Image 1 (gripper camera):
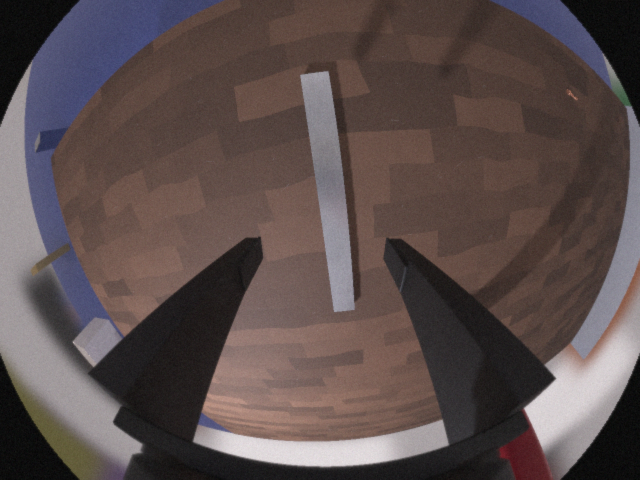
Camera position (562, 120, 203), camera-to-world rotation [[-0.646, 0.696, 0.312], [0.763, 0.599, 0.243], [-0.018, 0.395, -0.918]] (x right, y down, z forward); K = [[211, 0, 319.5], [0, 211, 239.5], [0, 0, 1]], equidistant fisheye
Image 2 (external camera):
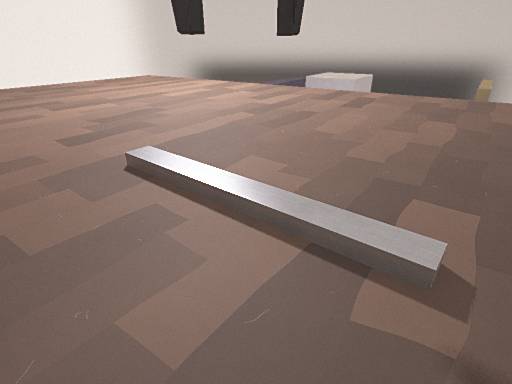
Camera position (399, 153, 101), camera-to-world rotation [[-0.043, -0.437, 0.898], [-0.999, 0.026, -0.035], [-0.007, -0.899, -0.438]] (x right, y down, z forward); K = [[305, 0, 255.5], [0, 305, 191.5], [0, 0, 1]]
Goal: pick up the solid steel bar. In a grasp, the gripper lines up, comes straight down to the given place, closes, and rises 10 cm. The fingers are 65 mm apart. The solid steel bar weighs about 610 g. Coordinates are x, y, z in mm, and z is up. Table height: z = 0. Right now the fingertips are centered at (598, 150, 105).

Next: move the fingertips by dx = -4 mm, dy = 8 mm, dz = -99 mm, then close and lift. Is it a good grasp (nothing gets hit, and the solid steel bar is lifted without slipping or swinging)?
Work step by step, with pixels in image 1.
Open fingertips: (298, 206) and (365, 206)
Their height above the table: 6 mm
Way in: clear.
The fingers overlap it by 6 mm from their tips.
Width at the pads: 26 mm
Once gripped, the pads press on it about 5° from head-on.
Weight: about 610 g
Center of mass: (332, 205), 1 mm horizontally from the middle of where it's gripped
The pads can hold that.
Answer: Yes
